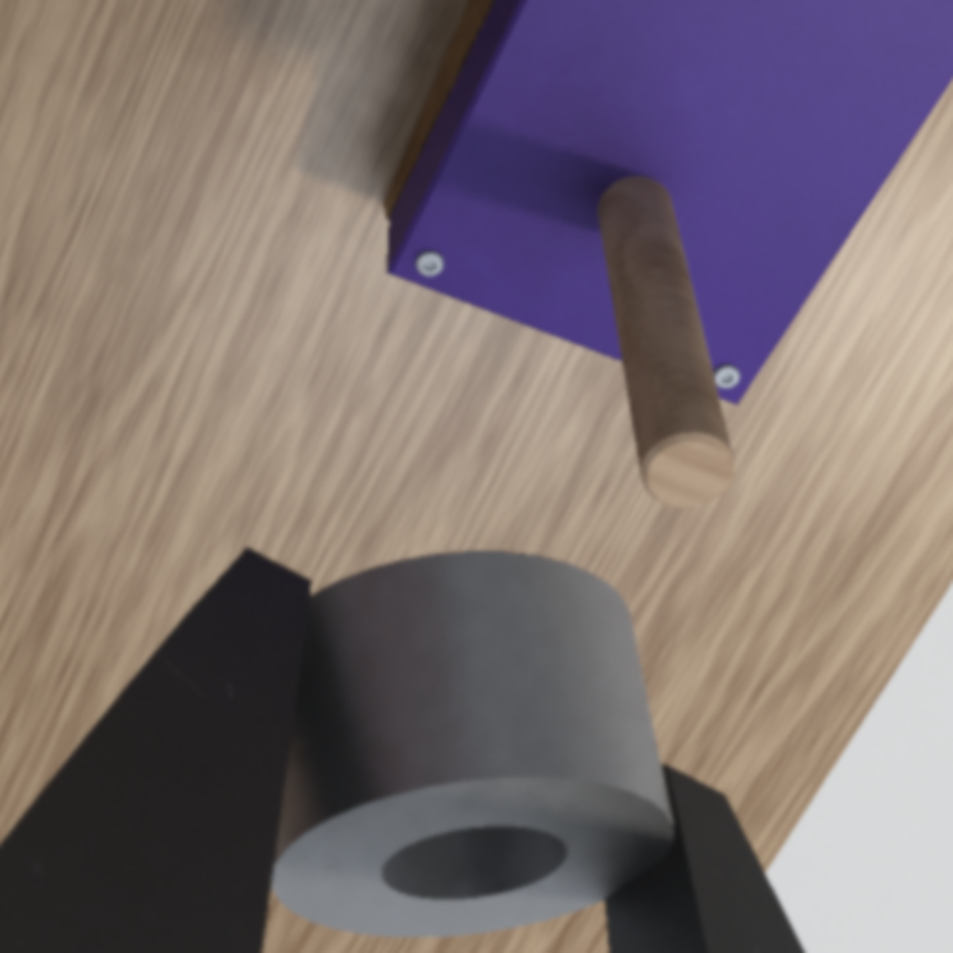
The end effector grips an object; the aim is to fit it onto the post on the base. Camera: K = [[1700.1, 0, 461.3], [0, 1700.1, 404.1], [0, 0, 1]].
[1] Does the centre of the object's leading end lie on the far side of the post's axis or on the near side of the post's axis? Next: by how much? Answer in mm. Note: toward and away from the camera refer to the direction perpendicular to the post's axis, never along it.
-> 21 mm to the near side

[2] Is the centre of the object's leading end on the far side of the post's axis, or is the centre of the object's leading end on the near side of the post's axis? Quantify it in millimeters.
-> 21 mm to the near side

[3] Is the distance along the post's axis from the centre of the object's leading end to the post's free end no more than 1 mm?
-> No
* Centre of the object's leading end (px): (447, 648)
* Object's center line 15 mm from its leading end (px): (465, 792)

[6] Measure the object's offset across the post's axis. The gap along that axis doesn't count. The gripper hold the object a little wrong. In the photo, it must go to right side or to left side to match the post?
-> Right side

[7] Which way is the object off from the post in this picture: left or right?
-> left

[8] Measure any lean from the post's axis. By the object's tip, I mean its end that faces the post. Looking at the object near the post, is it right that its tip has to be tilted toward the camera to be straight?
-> No
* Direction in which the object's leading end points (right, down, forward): [-0.12, -0.80, 0.59]

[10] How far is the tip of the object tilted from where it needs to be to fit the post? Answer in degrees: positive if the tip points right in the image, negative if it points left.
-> -3.6°

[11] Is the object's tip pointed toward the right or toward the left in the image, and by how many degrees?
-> Toward the left, 3.6°
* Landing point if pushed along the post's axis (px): (444, 360)
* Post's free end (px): (688, 474)
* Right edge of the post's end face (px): (729, 470)
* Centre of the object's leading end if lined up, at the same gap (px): (748, 771)
